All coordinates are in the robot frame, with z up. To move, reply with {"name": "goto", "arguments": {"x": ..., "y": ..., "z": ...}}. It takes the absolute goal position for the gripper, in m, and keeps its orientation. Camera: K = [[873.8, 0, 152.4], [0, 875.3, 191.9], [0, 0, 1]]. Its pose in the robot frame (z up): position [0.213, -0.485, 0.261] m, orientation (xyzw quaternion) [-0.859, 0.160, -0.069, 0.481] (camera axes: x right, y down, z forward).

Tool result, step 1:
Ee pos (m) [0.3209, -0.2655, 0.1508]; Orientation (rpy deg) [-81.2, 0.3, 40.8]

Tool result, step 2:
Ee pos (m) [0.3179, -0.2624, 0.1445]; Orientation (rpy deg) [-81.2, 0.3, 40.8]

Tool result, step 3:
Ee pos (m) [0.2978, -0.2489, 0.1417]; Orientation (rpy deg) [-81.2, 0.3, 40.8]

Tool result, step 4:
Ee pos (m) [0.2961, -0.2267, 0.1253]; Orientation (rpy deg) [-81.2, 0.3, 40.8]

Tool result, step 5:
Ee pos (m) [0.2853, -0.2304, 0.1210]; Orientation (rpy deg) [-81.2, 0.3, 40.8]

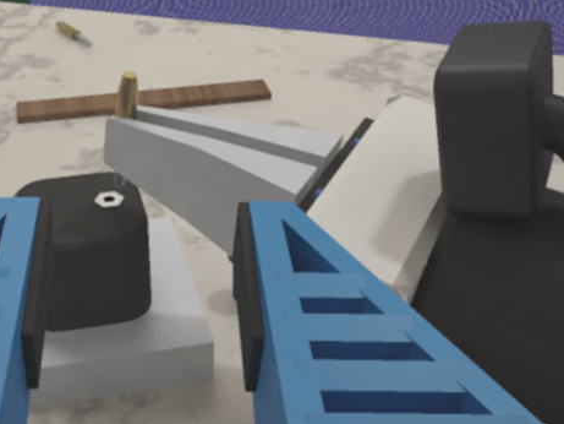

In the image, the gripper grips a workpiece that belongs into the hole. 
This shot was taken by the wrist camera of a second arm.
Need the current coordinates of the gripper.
[0.2853, -0.2304, 0.1210]

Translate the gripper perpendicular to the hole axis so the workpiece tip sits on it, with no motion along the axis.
{"name": "goto", "arguments": {"x": 0.2822, "y": -0.2270, "z": 0.1210}}

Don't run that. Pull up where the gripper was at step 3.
[0.2978, -0.2489, 0.1417]

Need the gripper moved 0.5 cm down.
{"name": "goto", "arguments": {"x": 0.2853, "y": -0.2304, "z": 0.1160}}
